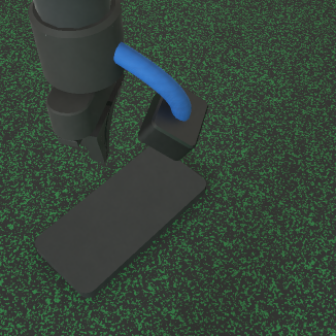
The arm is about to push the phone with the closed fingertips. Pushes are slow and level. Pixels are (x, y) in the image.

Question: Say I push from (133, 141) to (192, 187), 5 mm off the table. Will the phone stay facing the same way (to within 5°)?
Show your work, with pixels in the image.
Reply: In the image, it goes mostly right.
The center of mass is at (124, 214).
The push's line passes above the center of mass.
Pushing right, above the center of mass, turns it clockwise.
Answer: No.
